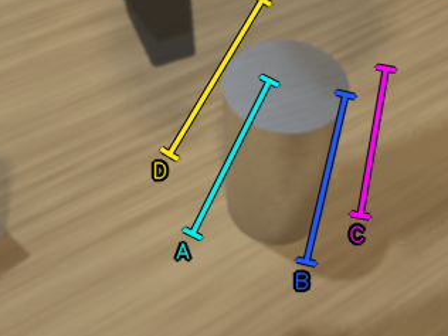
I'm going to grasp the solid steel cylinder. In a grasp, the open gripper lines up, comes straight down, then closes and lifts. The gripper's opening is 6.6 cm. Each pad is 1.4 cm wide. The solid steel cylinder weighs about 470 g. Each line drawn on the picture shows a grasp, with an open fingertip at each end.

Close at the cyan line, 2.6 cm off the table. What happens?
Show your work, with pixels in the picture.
Open fingertips: (192, 233) and (269, 80)
Way in: clear.
The fingers overlap it by 3.6 cm from their tips.
Width at the pads: 3.2 cm
Once gripped, the pads press on it head-on.
Weight: about 470 g
Center of mass: (279, 148), 1.4 cm horizontally from the middle of where it's gripped
The pads can hold that.
Answer: It's held firmly, and lifts cleanly.
